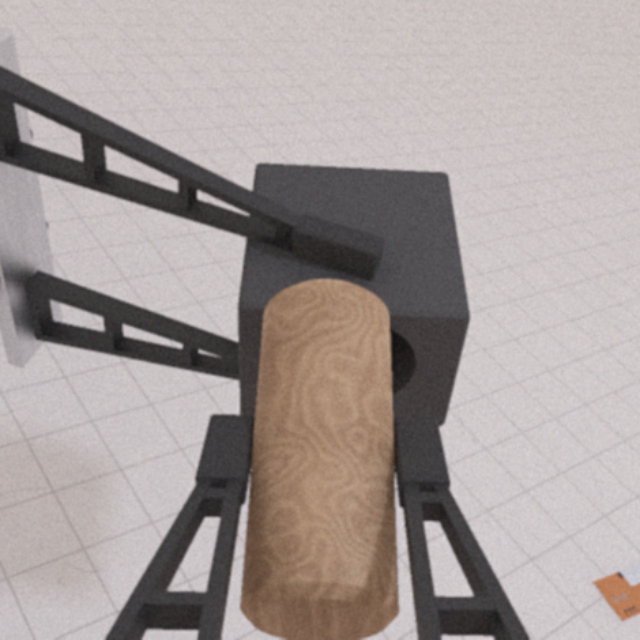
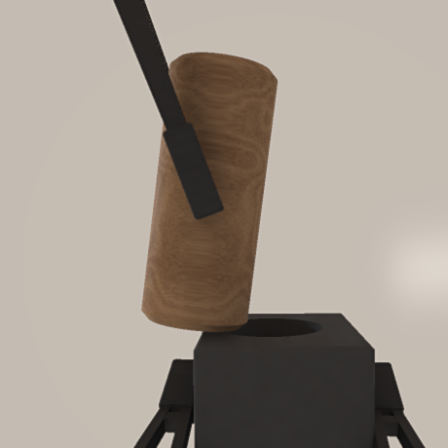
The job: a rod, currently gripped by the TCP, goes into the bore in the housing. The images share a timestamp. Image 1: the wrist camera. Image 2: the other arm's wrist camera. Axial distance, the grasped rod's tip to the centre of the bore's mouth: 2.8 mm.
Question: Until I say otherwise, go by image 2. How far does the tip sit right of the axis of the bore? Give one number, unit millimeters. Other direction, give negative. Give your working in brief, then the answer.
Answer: Tip at (194, 322), bore at (269, 326)
Gap along the axis ≈ 2.8 mm
Pushed straight in, it lands at (194, 332)
Its miss has a component of 75.6 px left
Scale that way ≈ 3.67 px/mm
Offset = 75.6 / 3.67 = 20.6 mm
=> -20.6
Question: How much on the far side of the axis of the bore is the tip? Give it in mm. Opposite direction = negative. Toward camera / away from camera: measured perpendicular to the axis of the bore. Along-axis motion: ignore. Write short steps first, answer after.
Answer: Image 2: tip at (194, 322), bore at (269, 326)
Image 1: tip at (326, 313), bore at (354, 364)
Let g be the gap along the axis, d the offset away from image 2's camera, and s the offset to the right in image 2
s ≈ -20.6 mm
In image 2 it looks 1.3 mm out along the axis: 0.99 g + 0.17 d + 0.01 s = 1.3
In image 1 it looks -6.2 mm across the axis (right is positive): 1.0 d - 0.05 s = -6.2
Solving: g = 2.8 mm, d = -7.2 mm
=> -7.2
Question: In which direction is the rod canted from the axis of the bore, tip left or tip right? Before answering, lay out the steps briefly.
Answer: Tip at (194, 322)
50 mm back along its center line: (217, 133)
If it were straight, that would be at (191, 131)
The difference has a component of 25.3 px right
At about 3.86 px/mm, that's 25.3 / 3.86 = 6.6 mm
Its rear end leans asin(6.6 / 50) = 8° that way, so its tip points left
=> Left
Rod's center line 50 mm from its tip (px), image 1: (321, 526)
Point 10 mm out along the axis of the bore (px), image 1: (355, 396)
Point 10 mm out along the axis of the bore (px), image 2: (269, 291)
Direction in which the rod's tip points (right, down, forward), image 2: [-0.13, 0.99, 0.06]
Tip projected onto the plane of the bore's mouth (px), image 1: (326, 304)
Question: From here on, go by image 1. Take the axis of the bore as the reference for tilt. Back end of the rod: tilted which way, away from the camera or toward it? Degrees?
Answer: Away from the camera, 8°
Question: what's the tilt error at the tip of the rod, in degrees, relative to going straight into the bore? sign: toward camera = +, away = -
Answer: +8°
